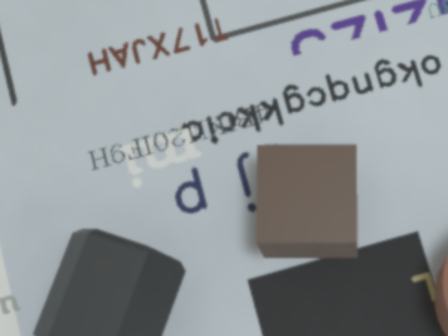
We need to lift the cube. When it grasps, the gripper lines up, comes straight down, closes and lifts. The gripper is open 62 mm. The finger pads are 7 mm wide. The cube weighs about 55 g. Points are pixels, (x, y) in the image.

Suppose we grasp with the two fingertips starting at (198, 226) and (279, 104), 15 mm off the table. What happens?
The fingers miss it, and close on air.
